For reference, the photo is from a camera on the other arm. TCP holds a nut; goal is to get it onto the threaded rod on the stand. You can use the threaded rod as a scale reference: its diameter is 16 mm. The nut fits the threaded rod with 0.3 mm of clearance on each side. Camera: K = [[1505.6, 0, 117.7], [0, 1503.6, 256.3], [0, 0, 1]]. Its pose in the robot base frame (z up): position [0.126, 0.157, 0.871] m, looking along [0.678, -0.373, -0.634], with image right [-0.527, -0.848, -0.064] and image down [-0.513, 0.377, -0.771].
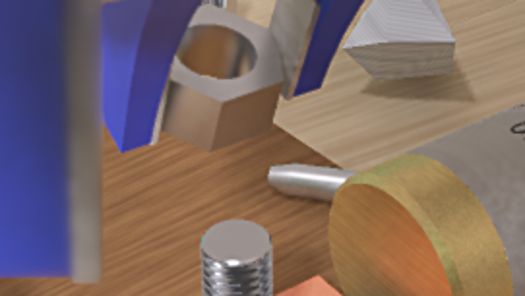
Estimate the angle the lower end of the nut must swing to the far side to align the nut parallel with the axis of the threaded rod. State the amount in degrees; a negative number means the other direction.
-8
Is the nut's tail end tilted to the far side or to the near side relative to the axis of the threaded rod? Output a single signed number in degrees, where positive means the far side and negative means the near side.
-8
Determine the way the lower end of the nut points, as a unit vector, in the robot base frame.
[0.22, 0.08, -0.97]
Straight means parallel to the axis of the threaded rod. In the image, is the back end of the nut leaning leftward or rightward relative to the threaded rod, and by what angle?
Rightward, 11°
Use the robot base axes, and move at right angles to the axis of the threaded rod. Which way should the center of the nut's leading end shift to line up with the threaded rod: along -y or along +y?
-y
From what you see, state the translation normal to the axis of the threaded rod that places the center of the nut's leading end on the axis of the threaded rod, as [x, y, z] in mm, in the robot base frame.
[-2.7, -5.4, 0.0]
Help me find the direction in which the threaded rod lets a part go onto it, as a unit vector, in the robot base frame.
[0.00, 0.00, -1.00]
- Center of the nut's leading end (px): (203, 102)
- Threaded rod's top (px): (236, 240)
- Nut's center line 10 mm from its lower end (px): (212, 65)
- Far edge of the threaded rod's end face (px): (235, 219)
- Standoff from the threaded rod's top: 36.6 mm
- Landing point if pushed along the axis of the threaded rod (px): (208, 243)
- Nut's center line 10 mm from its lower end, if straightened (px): (202, 60)
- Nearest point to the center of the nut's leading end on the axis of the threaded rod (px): (233, 99)
